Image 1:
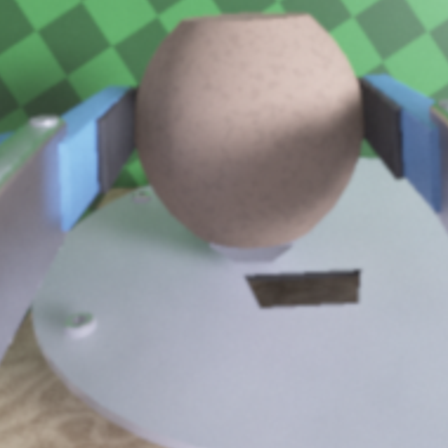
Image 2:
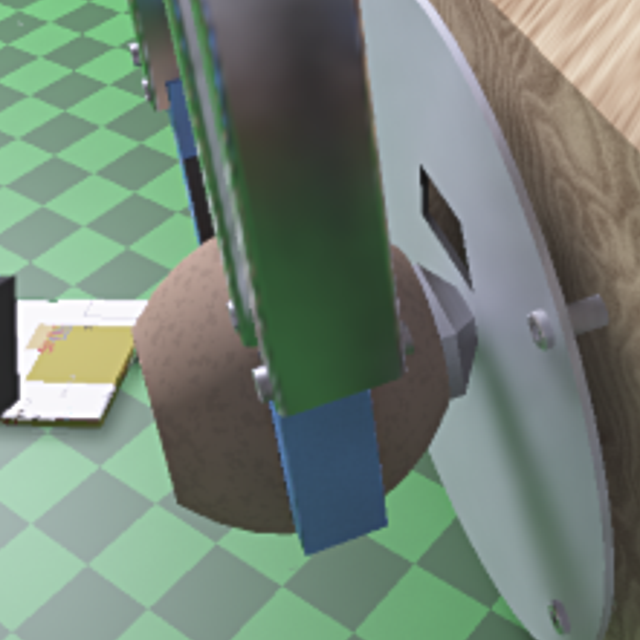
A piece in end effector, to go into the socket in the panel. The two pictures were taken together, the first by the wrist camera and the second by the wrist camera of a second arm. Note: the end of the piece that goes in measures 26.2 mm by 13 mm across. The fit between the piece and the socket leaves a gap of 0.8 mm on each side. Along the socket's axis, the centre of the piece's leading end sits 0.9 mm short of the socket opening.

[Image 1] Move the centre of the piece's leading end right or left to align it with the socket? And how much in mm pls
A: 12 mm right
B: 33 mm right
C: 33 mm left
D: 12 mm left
A
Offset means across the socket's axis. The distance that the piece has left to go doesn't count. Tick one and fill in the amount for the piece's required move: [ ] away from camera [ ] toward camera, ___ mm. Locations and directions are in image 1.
Toward camera, 13 mm
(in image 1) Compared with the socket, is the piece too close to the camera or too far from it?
Too far
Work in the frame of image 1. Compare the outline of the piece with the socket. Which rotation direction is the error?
Clockwise
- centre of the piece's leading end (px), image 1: (254, 257)
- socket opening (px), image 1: (305, 288)
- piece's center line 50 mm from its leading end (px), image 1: (246, 56)
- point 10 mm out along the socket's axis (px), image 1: (303, 243)
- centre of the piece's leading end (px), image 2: (466, 312)
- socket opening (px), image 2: (443, 222)
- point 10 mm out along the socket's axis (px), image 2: (394, 237)
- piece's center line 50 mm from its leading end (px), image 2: (208, 397)
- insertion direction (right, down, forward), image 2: [0.93, -0.25, 0.28]
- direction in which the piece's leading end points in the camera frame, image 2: [0.93, -0.24, 0.28]
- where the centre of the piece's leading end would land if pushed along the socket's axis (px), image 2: (470, 310)
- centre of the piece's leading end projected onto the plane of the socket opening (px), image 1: (254, 261)
